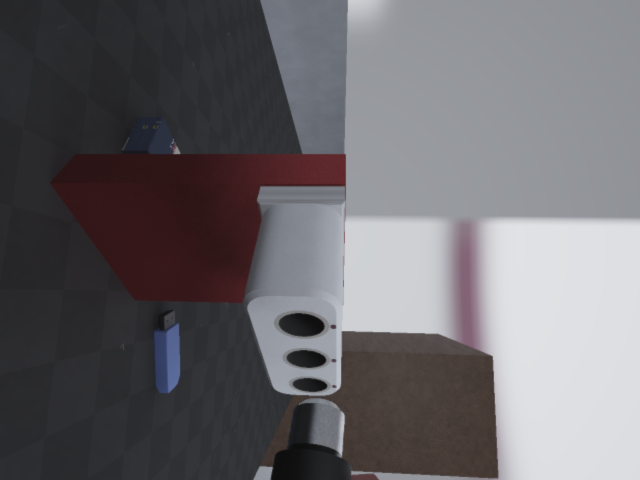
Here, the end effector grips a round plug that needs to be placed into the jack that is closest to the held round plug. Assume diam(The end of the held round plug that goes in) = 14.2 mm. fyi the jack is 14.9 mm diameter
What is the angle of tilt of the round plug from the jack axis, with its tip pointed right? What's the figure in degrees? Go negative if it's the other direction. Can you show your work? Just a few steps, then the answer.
Tip at (319, 406)
10 mm back along its center line: (315, 445)
If it were straight, that would be at (318, 446)
The difference has a component of 3.0 px left
At about 3.85 px/mm, that's 3.0 / 3.85 = 0.8 mm
Its rear end leans asin(0.8 / 10) = 5° that way, so its tip points right
Answer: 5
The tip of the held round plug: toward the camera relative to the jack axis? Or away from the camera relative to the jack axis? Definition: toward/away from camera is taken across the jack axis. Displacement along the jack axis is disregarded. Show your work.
Tip at (319, 406), jack at (301, 325)
Gap along the axis ≈ 24.0 mm
Pushed straight in, it lands at (323, 329)
Its miss has a component of 2.1 px away from the camera
Scale that way ≈ 1.57 px/mm
Offset = 2.1 / 1.57 = 1.3 mm
Answer: Away
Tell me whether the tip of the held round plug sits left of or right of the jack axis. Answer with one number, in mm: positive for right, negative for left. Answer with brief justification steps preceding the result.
Tip at (319, 406), jack at (301, 325)
Gap along the axis ≈ 24.0 mm
Pushed straight in, it lands at (323, 329)
Its miss has a component of 22.3 px right
Scale that way ≈ 3.1 px/mm
Offset = 22.3 / 3.1 = 7.2 mm
Answer: 7.2
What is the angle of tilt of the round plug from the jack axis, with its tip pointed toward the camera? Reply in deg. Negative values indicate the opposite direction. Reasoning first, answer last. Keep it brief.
If it were straight, the round plug would be seen about 72° from end-on
It's seen about 68° from end-on
Its rear end leans 72 - 68 = 4° toward the camera, so its tip points away from the camera
Answer: -4
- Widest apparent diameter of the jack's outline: 46 px
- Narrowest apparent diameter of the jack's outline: 23 px
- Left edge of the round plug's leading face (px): (302, 403)
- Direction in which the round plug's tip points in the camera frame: [0.13, -0.68, 0.72]
